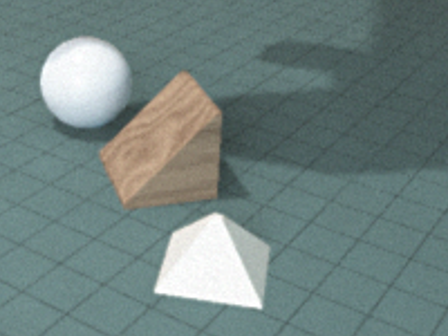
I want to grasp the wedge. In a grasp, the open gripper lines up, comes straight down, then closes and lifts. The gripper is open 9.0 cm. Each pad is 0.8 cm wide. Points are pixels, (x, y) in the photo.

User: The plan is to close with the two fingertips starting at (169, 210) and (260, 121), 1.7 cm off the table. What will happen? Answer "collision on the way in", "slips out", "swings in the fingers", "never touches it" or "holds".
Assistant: slips out
